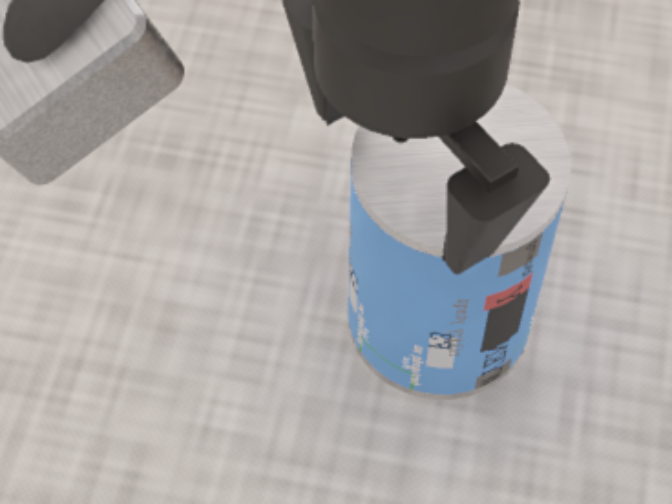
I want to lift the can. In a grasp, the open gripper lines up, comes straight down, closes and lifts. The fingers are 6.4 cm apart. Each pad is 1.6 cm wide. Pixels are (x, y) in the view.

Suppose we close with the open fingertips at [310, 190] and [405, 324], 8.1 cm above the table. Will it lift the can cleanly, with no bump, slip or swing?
No.
